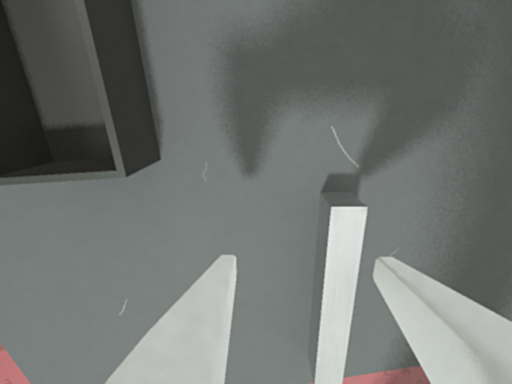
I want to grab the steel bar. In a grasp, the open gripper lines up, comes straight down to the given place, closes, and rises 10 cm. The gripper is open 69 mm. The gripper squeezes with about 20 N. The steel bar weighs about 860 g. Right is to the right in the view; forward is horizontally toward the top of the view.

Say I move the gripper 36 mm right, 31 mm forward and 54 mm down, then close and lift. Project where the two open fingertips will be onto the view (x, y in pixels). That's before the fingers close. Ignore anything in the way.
[296, 178] and [399, 179]

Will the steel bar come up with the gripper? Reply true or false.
false

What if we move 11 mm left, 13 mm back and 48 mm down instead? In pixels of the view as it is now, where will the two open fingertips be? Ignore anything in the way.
[227, 240] and [325, 242]

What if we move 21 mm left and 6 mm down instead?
[198, 257] and [329, 259]

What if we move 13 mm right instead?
[261, 266] and [400, 267]

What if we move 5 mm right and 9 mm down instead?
[247, 255] and [376, 256]
